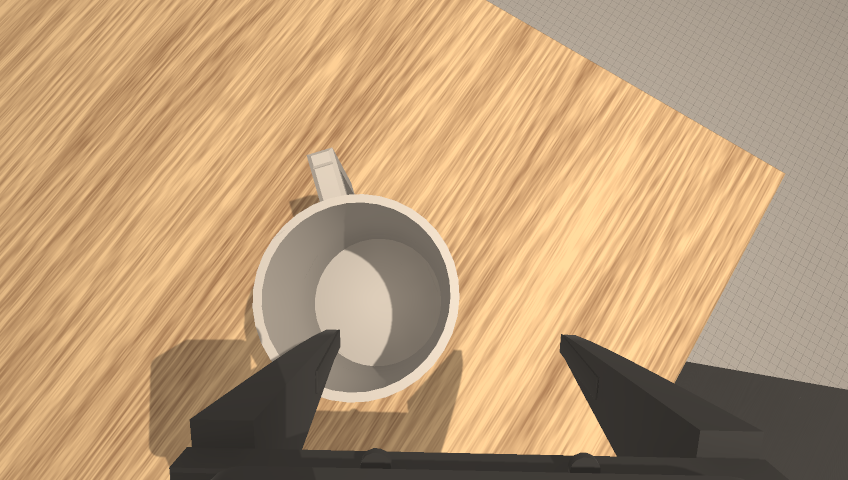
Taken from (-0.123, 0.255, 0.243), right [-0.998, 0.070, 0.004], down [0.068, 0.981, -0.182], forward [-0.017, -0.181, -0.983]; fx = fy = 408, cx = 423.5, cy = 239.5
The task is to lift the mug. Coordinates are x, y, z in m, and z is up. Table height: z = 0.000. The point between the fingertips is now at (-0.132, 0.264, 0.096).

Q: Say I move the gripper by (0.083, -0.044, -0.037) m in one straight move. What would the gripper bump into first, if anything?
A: The mug

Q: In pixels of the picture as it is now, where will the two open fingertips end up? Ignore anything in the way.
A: (170, 248) and (340, 252)
